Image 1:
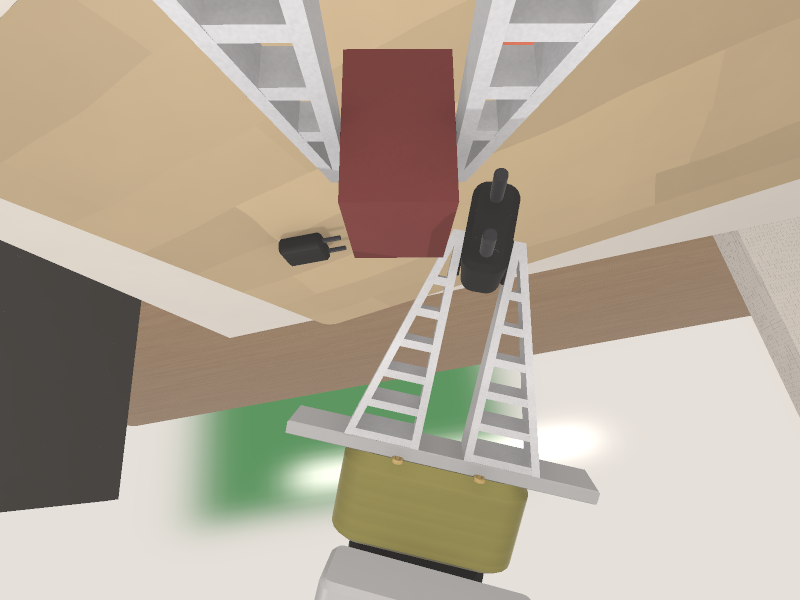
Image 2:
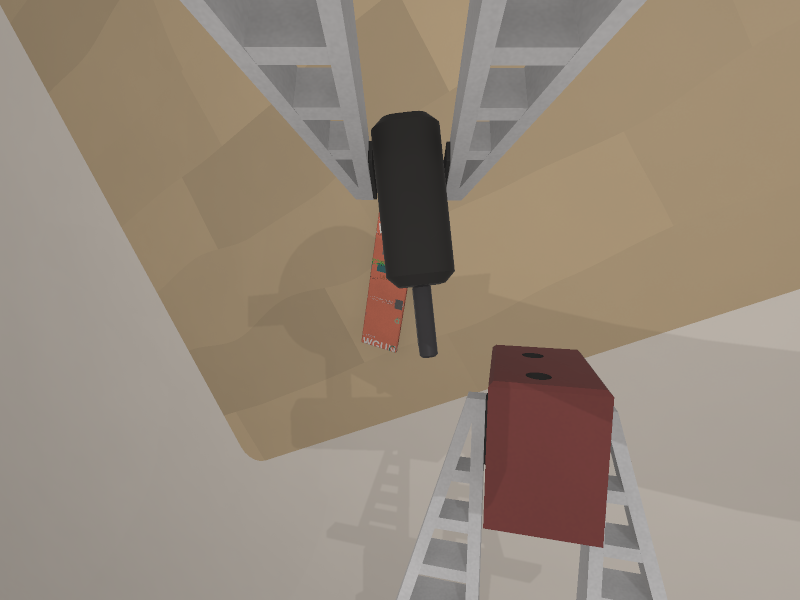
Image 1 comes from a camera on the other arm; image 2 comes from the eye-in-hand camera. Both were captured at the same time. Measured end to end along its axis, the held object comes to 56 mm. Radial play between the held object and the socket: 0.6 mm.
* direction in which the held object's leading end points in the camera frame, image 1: [-0.14, -0.17, -0.98]
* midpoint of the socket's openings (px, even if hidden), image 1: (404, 204)
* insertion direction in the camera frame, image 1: [0.00, -0.25, -0.97]
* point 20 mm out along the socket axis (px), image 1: (403, 232)
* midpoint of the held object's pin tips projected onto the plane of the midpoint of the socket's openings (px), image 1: (496, 201)
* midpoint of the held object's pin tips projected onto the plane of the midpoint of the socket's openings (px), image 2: (427, 356)
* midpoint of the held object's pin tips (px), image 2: (427, 351)
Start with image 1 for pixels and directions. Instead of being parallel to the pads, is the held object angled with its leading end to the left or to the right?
left
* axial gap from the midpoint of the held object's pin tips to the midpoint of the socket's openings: 0.0014 m
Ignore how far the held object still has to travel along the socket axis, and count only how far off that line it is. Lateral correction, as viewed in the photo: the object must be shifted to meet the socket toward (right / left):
Left
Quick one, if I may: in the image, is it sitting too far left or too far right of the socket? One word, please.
right
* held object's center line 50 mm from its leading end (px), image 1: (485, 252)
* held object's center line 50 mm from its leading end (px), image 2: (407, 159)
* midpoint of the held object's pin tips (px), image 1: (495, 203)
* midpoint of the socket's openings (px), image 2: (535, 364)
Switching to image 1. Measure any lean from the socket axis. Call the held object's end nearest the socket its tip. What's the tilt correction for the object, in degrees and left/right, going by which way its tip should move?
7° right
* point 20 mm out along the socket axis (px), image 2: (539, 283)
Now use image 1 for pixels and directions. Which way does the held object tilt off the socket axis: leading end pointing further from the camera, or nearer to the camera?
nearer
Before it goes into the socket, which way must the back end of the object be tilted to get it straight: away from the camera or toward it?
The back end must be tilted 6° toward the camera.
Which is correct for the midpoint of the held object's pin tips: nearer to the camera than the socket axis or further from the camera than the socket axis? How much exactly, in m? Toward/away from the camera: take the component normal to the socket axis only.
further, 0.0075 m
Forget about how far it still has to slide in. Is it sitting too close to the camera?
No
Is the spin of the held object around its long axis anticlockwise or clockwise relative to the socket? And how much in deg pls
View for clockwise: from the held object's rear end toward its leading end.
anticlockwise, 13°
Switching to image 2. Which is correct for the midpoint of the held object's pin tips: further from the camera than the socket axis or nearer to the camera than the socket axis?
further
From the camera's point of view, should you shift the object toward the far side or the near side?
The near side
